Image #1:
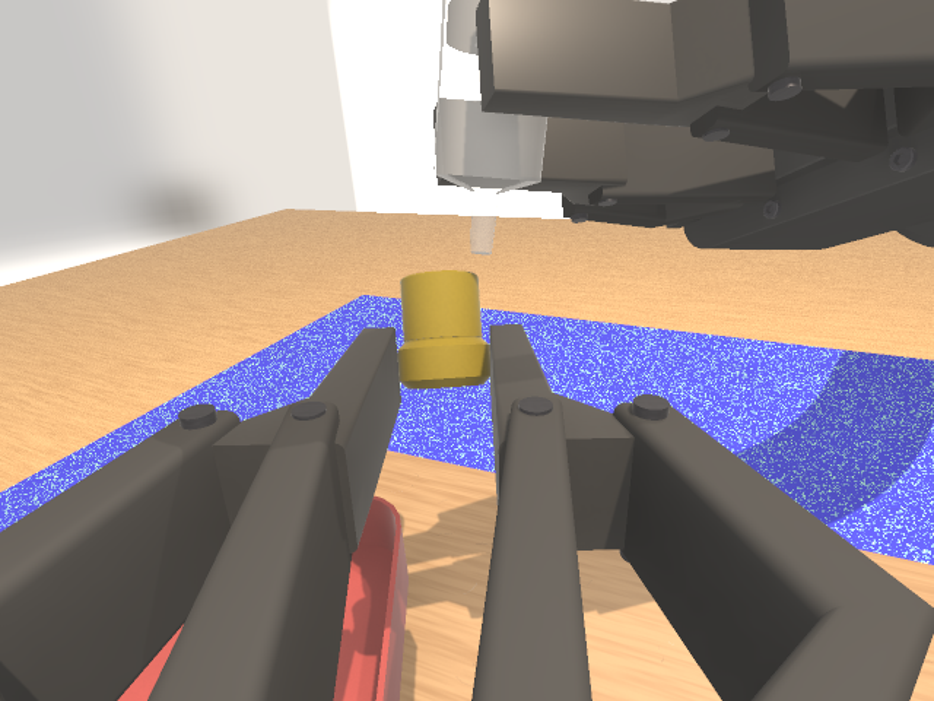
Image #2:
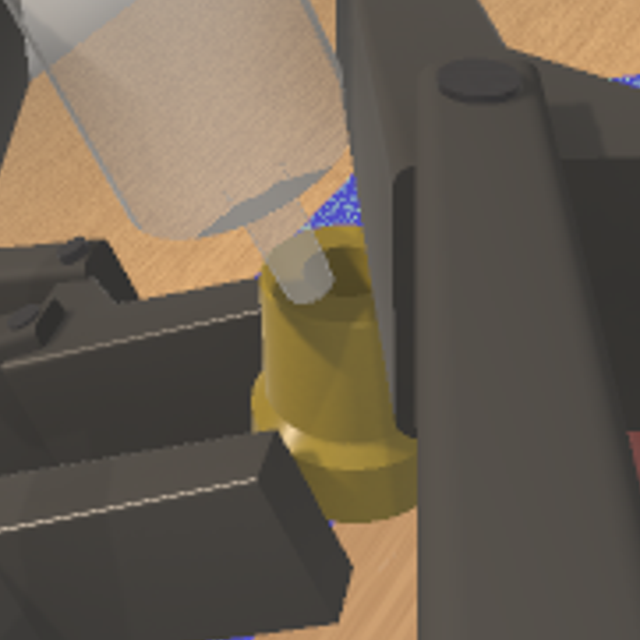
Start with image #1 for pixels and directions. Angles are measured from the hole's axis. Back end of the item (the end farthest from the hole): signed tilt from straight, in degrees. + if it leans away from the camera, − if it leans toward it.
-20°

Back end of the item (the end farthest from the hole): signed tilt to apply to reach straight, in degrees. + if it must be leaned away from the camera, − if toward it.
20°

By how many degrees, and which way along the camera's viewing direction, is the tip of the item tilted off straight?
20° away from the camera

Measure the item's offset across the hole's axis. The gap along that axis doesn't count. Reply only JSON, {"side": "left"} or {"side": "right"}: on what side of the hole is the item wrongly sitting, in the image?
{"side": "right"}

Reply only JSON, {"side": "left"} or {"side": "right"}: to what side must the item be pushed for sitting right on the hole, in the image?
{"side": "left"}

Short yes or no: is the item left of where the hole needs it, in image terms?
No

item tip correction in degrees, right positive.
8

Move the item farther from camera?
Yes

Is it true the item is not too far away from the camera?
Yes
